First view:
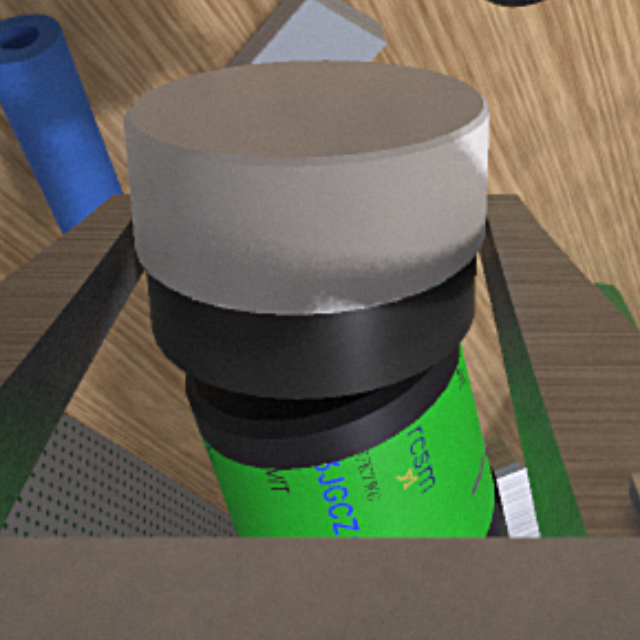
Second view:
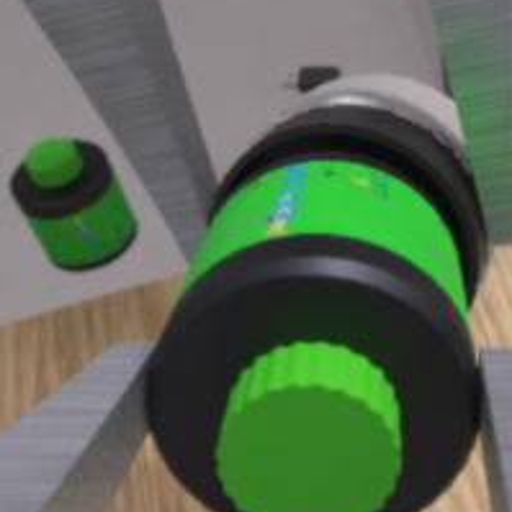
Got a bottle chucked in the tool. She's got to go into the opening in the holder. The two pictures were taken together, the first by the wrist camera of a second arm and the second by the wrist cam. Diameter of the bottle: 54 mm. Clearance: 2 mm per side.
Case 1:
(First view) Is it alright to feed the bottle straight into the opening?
No. Tilt the bottle's rear end 13° to the left, pivoting on its leading end. Then guide it straight in.

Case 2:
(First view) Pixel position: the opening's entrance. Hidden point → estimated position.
(316, 298)

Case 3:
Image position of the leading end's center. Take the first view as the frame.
(317, 328)

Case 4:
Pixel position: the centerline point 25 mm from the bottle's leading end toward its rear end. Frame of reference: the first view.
(347, 430)

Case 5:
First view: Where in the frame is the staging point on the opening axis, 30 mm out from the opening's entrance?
(319, 430)

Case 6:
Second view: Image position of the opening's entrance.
(339, 258)

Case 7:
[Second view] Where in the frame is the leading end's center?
(331, 268)

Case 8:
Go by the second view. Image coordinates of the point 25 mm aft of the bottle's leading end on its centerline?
(324, 323)

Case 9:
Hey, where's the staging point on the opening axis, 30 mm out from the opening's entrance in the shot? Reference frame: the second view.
(297, 321)

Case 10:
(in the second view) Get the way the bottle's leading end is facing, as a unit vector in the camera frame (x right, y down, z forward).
[-0.02, -0.38, 0.93]

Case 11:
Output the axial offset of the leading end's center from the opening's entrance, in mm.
6

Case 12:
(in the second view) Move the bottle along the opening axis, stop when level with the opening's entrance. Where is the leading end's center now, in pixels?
(339, 256)

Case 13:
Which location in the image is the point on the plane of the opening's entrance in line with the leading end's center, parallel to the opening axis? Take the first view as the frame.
(316, 300)
